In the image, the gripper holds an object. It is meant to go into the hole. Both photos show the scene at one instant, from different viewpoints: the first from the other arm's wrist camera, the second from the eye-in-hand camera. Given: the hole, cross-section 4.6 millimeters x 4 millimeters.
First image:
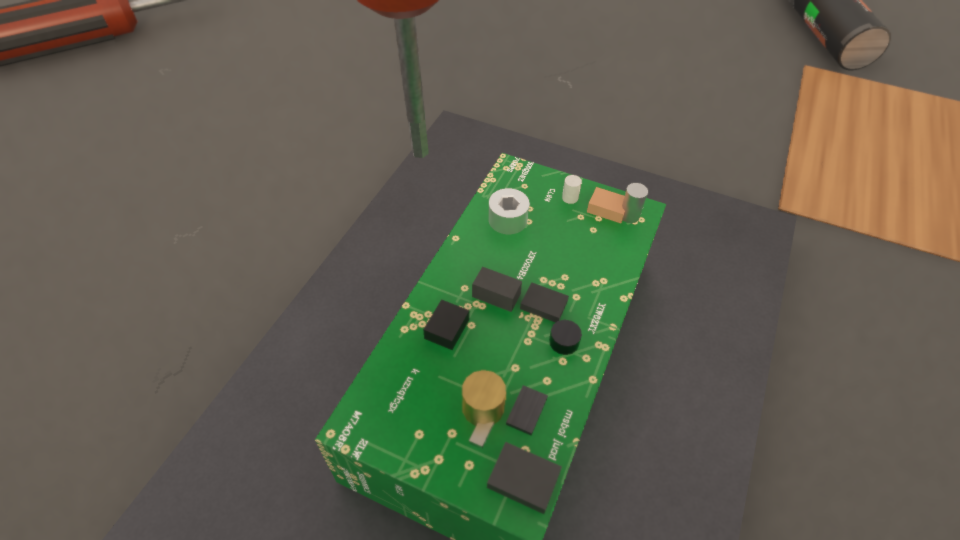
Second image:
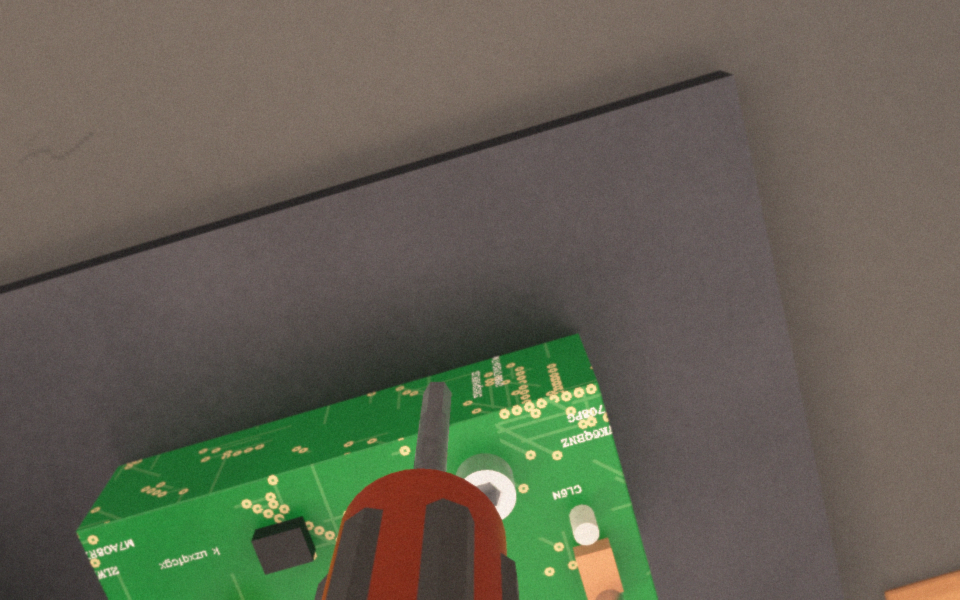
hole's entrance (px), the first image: [509, 202]
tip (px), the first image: [420, 153]
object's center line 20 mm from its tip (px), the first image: [411, 77]
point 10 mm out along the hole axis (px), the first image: [511, 169]
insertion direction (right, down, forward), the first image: [-0.01, 0.62, 0.79]
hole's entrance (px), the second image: [486, 497]
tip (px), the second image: [437, 392]
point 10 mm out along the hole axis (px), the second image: [489, 532]
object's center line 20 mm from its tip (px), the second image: [430, 459]
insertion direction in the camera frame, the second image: [-0.04, -0.30, 0.95]
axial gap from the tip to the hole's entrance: 7.2 mm
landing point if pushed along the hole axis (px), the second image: [437, 372]
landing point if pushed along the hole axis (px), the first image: [422, 177]
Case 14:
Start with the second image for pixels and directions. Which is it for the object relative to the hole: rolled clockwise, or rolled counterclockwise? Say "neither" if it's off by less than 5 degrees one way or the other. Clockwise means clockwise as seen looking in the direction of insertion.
clockwise
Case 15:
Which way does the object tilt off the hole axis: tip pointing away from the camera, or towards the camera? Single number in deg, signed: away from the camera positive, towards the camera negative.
0
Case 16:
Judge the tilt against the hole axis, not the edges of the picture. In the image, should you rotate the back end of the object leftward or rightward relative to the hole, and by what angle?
Rightward, 2°
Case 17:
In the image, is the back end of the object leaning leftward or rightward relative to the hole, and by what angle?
Leftward, 2°
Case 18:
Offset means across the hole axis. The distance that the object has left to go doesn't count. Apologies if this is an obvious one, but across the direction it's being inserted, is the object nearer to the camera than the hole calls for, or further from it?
nearer
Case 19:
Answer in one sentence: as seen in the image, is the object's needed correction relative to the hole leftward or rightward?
Its needed correction is rightward.
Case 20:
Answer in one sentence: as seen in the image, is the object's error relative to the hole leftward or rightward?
Its error is leftward.
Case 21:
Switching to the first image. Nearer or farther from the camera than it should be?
farther
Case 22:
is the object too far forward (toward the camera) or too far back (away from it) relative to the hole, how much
too far back, 8.3 mm
